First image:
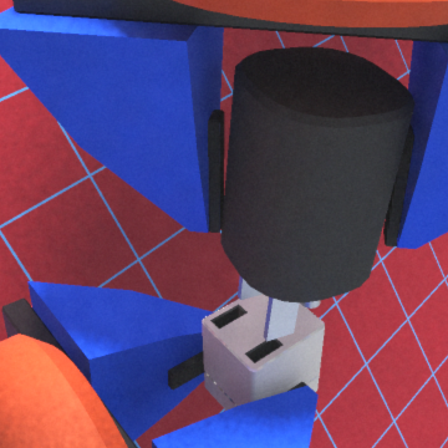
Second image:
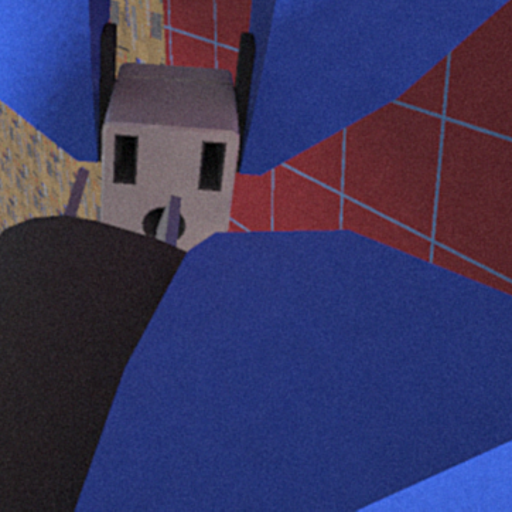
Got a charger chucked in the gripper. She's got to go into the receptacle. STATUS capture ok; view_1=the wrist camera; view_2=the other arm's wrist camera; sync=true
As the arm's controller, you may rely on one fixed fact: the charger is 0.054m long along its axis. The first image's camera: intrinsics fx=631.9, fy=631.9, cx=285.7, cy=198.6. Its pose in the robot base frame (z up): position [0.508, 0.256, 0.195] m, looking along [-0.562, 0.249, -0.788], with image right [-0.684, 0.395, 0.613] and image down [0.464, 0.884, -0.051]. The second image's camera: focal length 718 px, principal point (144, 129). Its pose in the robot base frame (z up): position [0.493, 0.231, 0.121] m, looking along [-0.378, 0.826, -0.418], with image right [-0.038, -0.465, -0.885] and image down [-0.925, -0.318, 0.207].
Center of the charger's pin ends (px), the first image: (285, 309)
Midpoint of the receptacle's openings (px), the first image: (263, 321)
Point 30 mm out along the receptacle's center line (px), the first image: (267, 218)
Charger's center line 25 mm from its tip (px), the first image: (301, 215)
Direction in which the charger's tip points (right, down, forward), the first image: [-0.12, 0.82, 0.56]
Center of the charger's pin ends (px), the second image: (115, 226)
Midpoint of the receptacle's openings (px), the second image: (166, 192)
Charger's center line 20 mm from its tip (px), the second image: (90, 336)
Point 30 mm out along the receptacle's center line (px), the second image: (155, 335)
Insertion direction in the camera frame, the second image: [0.07, -0.46, 0.89]
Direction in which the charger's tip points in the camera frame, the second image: [0.11, -0.52, 0.85]
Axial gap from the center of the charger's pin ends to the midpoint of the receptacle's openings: 9.2 mm
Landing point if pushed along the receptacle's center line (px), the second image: (121, 191)
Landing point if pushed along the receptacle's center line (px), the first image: (284, 338)
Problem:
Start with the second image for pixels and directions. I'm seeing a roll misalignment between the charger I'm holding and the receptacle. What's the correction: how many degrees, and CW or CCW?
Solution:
13.5° CCW
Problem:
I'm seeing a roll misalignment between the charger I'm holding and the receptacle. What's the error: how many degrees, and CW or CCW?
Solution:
13.5° CW
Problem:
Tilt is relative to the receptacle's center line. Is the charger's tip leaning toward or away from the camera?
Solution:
It's leaning toward the camera.
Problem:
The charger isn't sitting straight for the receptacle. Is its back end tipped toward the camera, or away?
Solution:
Away
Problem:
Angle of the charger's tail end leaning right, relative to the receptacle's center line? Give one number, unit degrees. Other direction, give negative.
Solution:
-1.8
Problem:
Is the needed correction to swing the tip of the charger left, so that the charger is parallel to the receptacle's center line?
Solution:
Yes
